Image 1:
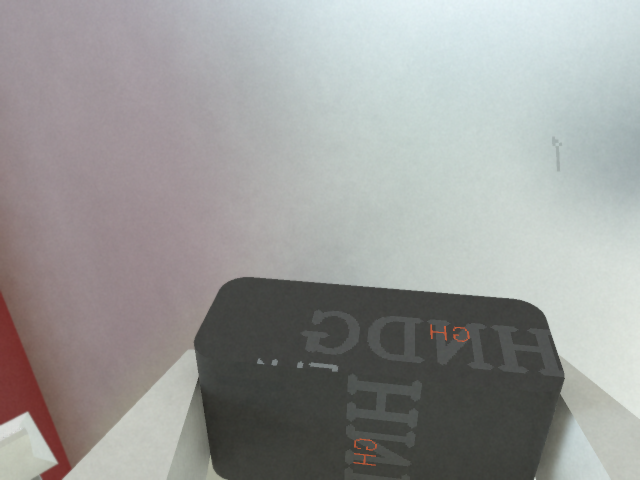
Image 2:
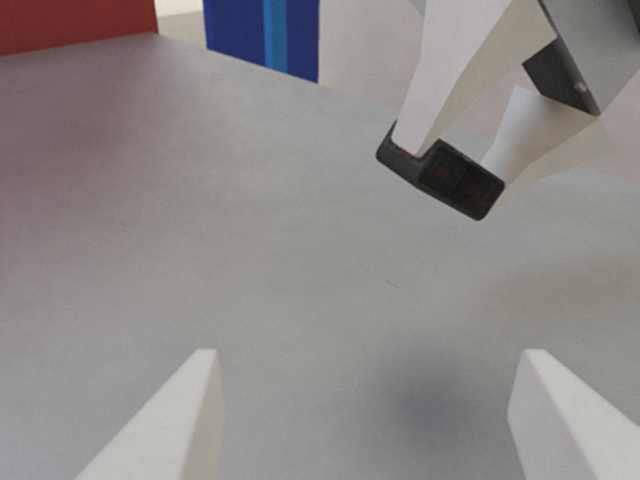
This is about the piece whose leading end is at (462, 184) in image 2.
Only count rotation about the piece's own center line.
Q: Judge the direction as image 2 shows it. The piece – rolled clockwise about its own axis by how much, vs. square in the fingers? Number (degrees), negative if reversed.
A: -8
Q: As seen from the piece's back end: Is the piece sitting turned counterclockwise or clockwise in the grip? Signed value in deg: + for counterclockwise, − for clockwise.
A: -8
